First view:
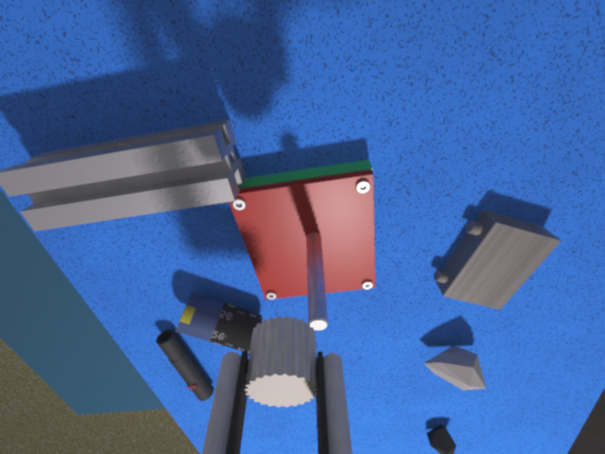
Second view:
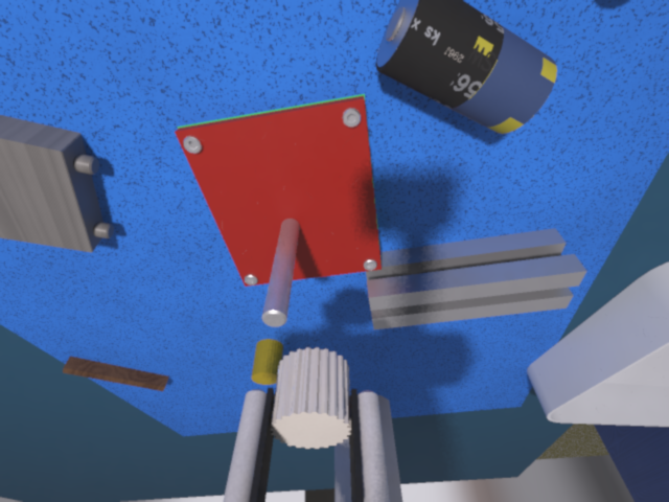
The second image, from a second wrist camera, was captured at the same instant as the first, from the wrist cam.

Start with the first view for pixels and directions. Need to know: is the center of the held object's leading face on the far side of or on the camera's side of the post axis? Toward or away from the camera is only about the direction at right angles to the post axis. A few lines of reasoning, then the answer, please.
The first view: leading end at [284, 334], post at [318, 325]
The second view: leading end at [313, 368], post at [274, 320]
Let g be the gap along the axis, d the offset away from the first view's camera, and s the offset to the right in the first view
s ≈ -13.3 mm
In the first view it looks 2.8 mm out along the axis: 0.83 g + 0.55 d + 0.03 s = 2.8
In the second view it looks 13.4 mm out along the axis: 0.77 g - 0.62 d + 0.14 s = 13.4
Solving: g = 11.1 mm, d = -10.9 mm
Answer: camera's side

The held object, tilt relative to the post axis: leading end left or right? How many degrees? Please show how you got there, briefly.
Leading end at [284, 334]
10 mm back along its center line: [282, 361]
If it were straight, that would be at [282, 361]
The difference has a component of 0.0 px left
At about 2.97 px/mm, that's 0.0 / 2.97 = 0.0 mm
Its tail end leans asin(0.0 / 10) = 0° that way
Answer: 0 degrees
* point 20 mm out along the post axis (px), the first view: [320, 373]
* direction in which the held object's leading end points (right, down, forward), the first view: [0.00, -0.62, 0.79]
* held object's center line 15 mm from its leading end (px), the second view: [311, 414]
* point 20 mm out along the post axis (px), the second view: [264, 375]
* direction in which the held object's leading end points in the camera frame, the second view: [0.00, -0.62, 0.79]
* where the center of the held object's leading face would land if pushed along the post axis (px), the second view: [315, 340]
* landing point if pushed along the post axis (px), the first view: [285, 309]

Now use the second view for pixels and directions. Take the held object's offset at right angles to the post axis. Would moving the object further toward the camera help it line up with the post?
Yes

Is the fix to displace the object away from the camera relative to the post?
No
